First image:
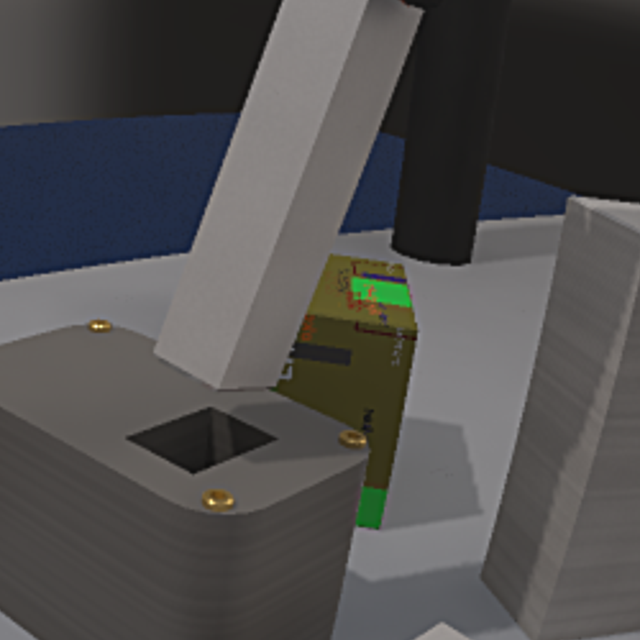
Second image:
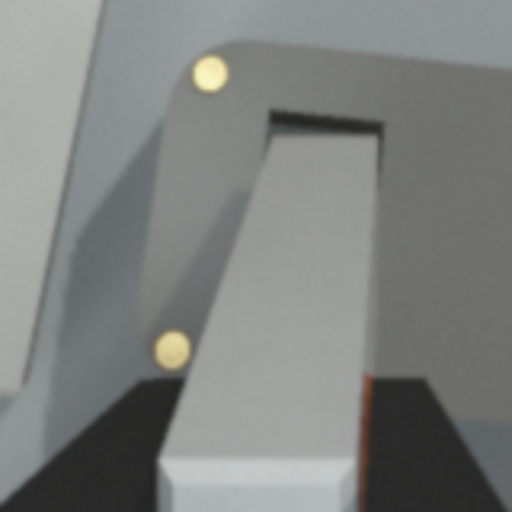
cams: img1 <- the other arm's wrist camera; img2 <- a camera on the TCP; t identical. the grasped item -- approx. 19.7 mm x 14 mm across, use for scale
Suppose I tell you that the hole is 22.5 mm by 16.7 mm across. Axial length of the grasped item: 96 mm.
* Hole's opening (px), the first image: [202, 438]
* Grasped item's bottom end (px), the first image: [213, 376]
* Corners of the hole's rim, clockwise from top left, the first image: [123, 437], [211, 406], [279, 439], [193, 474]
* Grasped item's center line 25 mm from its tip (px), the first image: [266, 242]
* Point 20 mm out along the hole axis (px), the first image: [213, 331]
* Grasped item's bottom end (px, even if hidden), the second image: [326, 208]
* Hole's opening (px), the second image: [318, 197]
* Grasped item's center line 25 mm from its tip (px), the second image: [315, 271]
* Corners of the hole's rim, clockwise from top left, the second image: [269, 109], [385, 121], [368, 288], [248, 276]
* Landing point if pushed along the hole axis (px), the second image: [318, 208]
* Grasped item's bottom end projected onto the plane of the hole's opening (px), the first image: [207, 435]
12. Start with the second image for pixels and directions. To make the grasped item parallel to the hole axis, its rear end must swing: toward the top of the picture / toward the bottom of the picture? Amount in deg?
Up, 15 deg
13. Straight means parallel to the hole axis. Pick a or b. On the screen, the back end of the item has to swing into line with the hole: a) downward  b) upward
b
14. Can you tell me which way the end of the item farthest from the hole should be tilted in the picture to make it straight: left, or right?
Right
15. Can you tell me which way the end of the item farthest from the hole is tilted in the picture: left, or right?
Left
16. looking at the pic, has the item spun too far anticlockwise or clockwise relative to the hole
anticlockwise
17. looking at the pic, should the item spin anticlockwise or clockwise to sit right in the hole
clockwise
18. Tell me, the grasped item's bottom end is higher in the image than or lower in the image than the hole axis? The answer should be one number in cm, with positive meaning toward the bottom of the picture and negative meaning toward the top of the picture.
0.14
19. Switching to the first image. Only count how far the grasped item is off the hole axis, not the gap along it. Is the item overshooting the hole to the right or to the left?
right
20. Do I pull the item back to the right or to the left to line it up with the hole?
left
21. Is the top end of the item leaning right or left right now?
Right
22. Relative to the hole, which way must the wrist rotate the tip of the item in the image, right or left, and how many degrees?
Right, 15 degrees
